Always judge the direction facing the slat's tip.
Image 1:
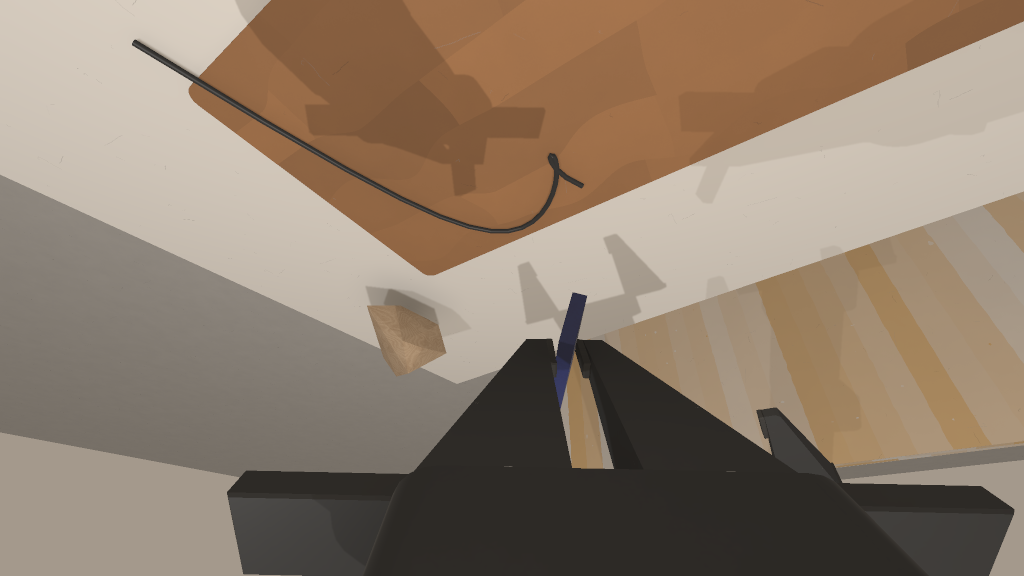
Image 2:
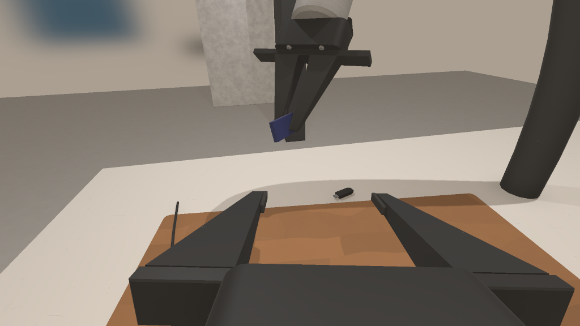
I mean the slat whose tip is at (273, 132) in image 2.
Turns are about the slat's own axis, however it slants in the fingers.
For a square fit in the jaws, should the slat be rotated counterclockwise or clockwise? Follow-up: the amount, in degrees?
Clockwise, 16°
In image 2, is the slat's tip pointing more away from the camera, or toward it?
Toward
